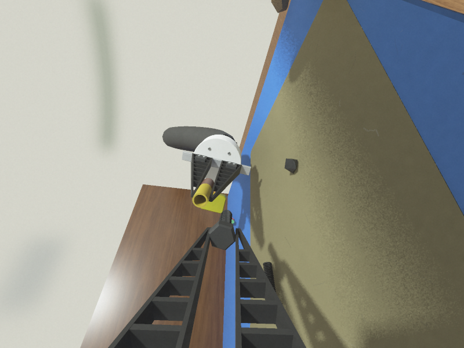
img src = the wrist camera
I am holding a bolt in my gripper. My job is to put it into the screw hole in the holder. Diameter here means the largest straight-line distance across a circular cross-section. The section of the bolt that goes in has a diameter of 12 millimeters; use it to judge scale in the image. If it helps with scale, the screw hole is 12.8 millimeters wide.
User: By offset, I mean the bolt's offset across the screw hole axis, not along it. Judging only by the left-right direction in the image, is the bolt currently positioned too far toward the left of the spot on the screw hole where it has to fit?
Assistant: No
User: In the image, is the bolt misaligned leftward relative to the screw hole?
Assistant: No
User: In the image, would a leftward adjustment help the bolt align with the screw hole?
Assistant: Yes
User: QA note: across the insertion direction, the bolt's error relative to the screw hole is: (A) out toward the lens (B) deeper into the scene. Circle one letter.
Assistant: B
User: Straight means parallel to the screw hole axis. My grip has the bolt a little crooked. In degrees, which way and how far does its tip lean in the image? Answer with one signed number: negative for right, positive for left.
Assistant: -3°
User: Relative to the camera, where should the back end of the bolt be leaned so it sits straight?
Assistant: Away from the camera
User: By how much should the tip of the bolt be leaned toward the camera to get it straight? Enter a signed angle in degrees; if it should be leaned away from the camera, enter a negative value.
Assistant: 9°
